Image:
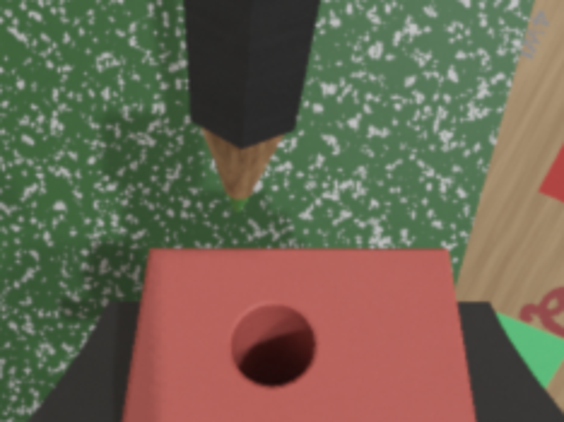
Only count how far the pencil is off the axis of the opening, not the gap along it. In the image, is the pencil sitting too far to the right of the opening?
No
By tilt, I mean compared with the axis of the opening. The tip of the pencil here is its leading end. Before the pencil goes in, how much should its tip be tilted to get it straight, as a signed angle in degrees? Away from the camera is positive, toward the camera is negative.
-2°
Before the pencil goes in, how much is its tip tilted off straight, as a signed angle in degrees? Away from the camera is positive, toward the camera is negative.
+2°
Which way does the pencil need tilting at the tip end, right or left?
Right
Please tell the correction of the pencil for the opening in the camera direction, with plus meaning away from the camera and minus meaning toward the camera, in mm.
-10.2 mm
